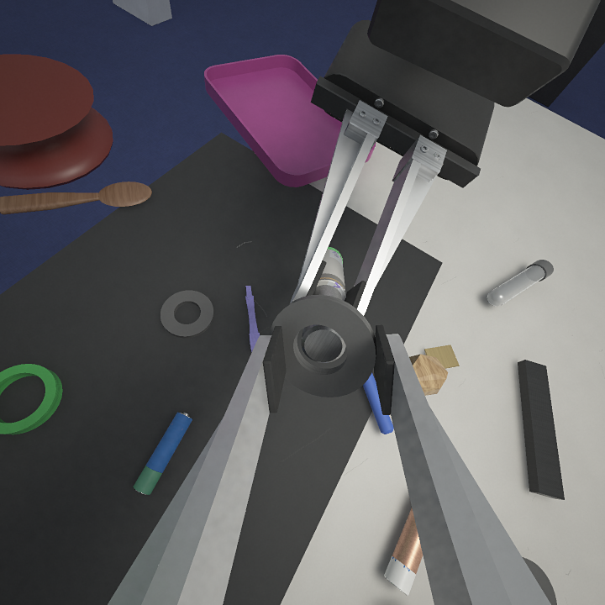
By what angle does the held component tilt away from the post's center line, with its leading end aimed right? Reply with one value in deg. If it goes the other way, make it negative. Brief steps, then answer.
Leading end at (322, 344)
10 mm back along its center line: (314, 359)
If it were straight, that would be at (321, 361)
The difference has a component of 7.0 px left
At about 3.16 px/mm, that's 7.0 / 3.16 = 2.2 mm
Its tail end leans asin(2.2 / 10) = 13° that way, so its leading end points right
So: 13
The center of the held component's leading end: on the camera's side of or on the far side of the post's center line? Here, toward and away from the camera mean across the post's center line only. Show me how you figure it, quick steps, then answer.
Leading end at (322, 344), post at (323, 346)
Gap along the axis ≈ 4.3 mm
Pushed straight on, it lands at (322, 338)
Its miss has a component of 7.8 px towards the camera
Scale that way ≈ 2.38 px/mm
Offset = 7.8 / 2.38 = 3.3 mm
So: camera's side
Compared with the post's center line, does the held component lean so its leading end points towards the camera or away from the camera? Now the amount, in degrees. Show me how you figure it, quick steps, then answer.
Leading end at (322, 344)
10 mm back along its center line: (314, 359)
If it were straight, that would be at (321, 361)
The difference has a component of 1.8 px towards the camera
At about 2.63 px/mm, that's 1.8 / 2.63 = 0.7 mm
Its tail end leans asin(0.7 / 10) = 4° that way, so its leading end points away from the camera
So: away, 4°
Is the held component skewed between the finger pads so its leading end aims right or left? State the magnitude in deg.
right, 12°
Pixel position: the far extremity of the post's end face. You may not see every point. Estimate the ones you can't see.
(322, 362)
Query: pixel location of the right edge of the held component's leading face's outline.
(376, 353)
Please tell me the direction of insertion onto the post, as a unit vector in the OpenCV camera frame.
[0.09, -0.41, 0.91]
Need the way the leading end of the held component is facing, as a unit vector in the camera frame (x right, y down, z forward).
[0.30, -0.33, 0.89]
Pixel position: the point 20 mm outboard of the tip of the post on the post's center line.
(321, 381)
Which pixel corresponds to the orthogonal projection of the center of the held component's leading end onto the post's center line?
(322, 353)
